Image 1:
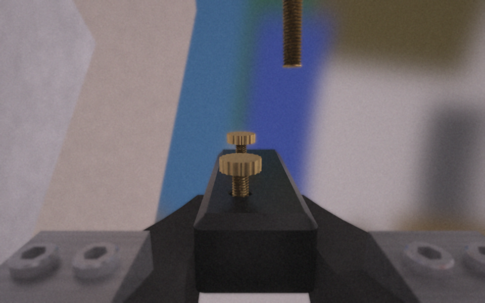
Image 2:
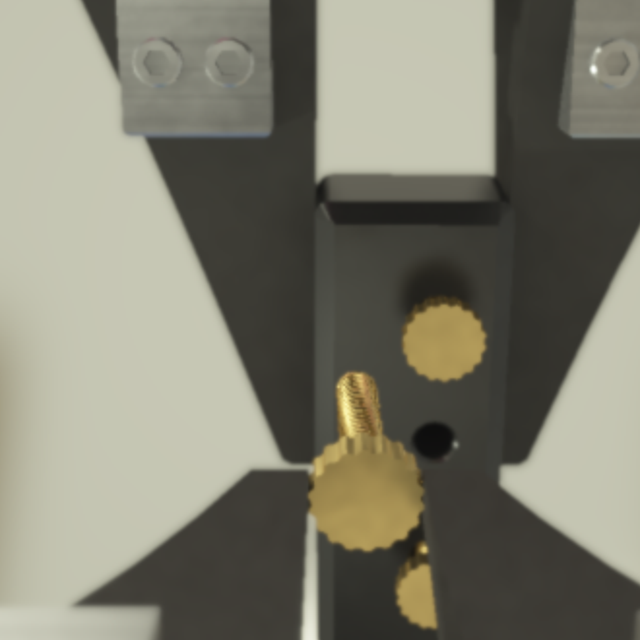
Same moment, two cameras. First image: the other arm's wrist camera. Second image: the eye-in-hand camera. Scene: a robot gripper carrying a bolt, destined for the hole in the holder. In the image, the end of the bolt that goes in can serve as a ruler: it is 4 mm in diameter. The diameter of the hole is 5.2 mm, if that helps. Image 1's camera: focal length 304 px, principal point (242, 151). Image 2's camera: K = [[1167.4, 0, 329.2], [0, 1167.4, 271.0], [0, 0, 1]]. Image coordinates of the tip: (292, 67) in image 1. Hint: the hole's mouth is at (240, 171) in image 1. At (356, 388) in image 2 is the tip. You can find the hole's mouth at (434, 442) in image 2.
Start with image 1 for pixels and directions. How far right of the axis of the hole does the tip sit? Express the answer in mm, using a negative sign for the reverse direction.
11.8
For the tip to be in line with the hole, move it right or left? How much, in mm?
11.8 mm left
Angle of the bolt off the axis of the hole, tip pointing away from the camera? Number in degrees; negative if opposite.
-1.9
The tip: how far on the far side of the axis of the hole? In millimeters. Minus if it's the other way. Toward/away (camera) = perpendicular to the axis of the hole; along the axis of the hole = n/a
-19.5
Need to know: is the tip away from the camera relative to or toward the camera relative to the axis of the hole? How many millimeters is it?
19.5 mm toward
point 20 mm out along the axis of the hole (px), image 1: (240, 101)
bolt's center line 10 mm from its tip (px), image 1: (292, 14)
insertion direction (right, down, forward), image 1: [0.00, 0.98, 0.22]
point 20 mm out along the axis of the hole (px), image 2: (448, 526)
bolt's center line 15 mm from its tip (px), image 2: (363, 466)
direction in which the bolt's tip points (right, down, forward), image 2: [-0.02, -0.36, 0.93]
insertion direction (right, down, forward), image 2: [0.01, -0.32, 0.95]
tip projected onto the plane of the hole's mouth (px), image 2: (352, 292)
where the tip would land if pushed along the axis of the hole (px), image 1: (287, 197)
